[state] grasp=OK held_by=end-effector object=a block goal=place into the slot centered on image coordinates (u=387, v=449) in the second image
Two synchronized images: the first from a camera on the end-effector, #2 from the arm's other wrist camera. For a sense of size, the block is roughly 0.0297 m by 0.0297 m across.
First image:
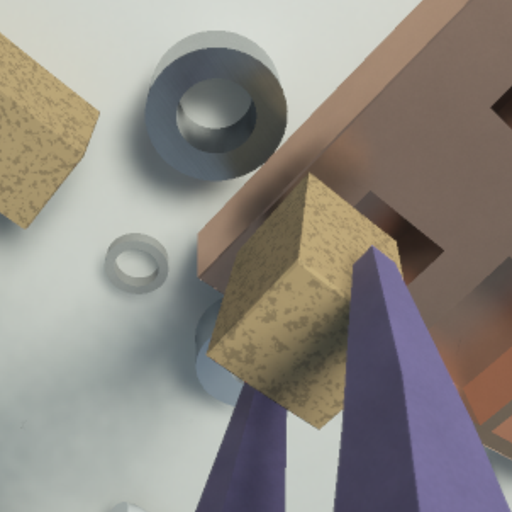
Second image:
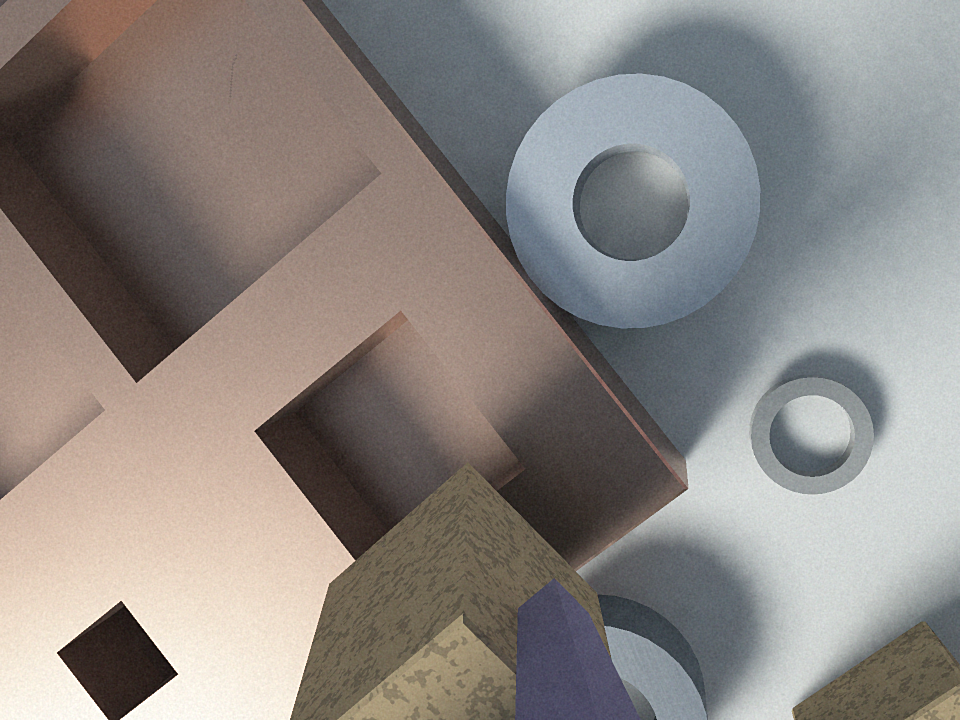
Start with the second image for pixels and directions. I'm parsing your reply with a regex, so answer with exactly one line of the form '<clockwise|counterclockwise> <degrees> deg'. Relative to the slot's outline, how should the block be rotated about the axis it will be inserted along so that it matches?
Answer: clockwise 3 deg
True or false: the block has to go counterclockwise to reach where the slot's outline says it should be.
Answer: False.
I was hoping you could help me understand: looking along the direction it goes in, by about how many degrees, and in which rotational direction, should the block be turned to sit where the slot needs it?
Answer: 3° clockwise
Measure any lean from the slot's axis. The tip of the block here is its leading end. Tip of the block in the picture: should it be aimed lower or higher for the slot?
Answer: lower
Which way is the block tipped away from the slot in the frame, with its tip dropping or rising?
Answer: rising
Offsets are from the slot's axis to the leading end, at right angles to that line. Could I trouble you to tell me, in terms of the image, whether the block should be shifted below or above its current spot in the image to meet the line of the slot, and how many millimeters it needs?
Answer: Above, 18.7 mm
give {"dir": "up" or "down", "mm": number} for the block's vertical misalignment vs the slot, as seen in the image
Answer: {"dir": "down", "mm": 18.7}
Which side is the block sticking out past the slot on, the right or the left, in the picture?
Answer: right
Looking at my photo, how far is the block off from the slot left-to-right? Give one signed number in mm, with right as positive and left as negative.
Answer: +15.9 mm
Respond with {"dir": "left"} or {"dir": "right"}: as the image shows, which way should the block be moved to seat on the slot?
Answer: {"dir": "left"}
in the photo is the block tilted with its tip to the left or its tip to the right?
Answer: left
